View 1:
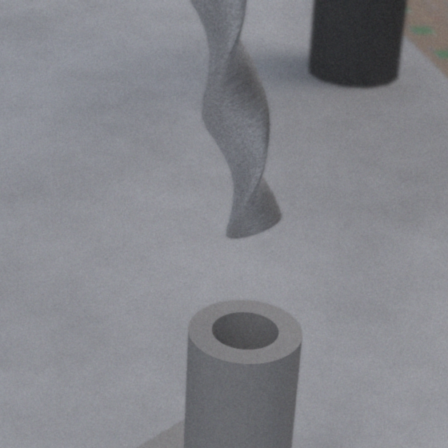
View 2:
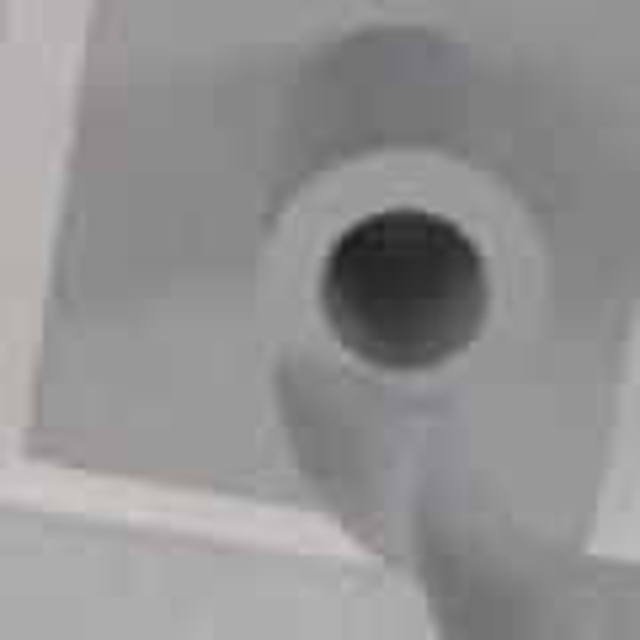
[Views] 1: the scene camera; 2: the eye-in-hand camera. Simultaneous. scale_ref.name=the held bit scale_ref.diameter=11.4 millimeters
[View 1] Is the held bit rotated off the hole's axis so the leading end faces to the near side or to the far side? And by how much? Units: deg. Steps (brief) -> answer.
If it were straight, the held bit would be seen about 62° from end-on
It's seen about 48° from end-on
Its tail end leans 62 - 48 = 14° to the near side, so its leading end points to the far side
Answer: far side, 14°
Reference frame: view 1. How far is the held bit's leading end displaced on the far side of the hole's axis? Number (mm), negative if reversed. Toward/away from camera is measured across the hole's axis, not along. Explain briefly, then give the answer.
View 1: leading end at (254,225), hole at (245,330)
View 2: leading end at (344,402), hole at (404,291)
Let g be the gap along the axis, d the offset away from view 1's camera, and s the offset to the right in view 1
s ≈ 0.3 mm
In view 1 it looks 19.2 mm out along the axis: 0.83 g + 0.55 d = 19.2
In view 2 it looks -4.6 mm across the axis (right is positive): -0.89 d - 0.45 s = -4.6
Solving: g = 19.8 mm, d = 5.0 mm
Answer: 5.0
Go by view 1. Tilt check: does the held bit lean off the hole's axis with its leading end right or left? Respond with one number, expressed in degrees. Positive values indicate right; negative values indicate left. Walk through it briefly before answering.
Leading end at (254,225)
30 mm back along its center line: (231,91)
If it were straight, that would be at (264,70)
The difference has a component of 30.9 px left
At about 5.97 px/mm, that's 30.9 / 5.97 = 5.2 mm
Its tail end leans asin(5.2 / 30) = 10° that way, so its leading end points right
Answer: 10
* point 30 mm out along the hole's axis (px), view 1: (254,187)
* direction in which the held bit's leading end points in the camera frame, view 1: [0.14, 0.73, 0.66]
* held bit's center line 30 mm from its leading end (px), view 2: (500,568)
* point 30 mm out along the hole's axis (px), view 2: (414,417)
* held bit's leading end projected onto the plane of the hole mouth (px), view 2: (345,320)
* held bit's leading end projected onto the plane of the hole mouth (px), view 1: (247,316)
